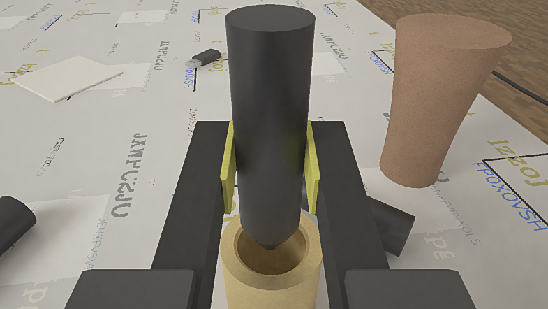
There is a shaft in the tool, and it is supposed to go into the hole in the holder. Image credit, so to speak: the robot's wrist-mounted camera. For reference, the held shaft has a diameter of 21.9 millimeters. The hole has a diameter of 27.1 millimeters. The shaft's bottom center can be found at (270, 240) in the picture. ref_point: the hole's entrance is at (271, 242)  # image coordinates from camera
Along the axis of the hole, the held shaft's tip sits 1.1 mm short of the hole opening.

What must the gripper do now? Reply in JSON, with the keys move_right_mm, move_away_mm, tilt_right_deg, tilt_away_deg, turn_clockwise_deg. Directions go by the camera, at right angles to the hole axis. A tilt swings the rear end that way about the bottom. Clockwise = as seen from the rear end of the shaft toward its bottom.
{"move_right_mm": 0.6, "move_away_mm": 0.3, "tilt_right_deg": 0, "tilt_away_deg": 0, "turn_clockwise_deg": 0}
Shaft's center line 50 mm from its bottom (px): (270, 135)
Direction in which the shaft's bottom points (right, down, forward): [0.00, 0.81, 0.59]
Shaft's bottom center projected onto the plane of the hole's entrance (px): (270, 242)
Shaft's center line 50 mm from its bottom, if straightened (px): (270, 135)
